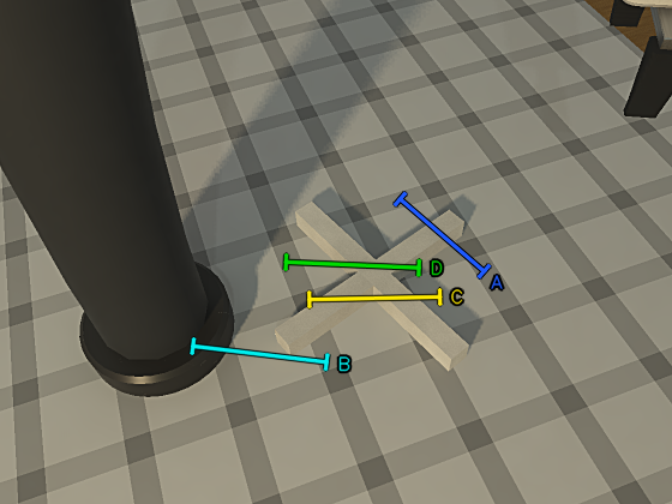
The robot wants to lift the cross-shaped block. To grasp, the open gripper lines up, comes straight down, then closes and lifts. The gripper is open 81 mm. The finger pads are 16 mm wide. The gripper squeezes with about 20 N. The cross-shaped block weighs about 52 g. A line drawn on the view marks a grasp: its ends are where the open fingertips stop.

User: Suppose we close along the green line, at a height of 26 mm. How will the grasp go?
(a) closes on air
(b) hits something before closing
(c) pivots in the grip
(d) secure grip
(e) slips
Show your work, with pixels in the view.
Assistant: Open fingertips: (286, 262) and (418, 267)
Way in: clear.
Between the pads: nothing. They close 11 mm short of it.
Answer: a
